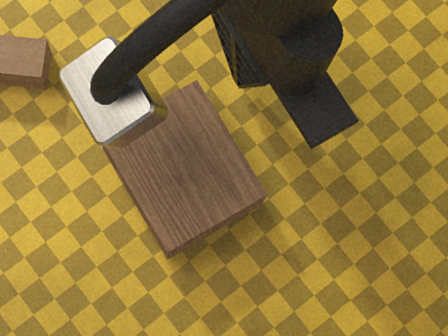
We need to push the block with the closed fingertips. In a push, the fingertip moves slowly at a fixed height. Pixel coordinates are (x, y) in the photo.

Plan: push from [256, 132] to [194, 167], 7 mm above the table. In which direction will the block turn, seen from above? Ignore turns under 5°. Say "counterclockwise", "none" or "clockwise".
none
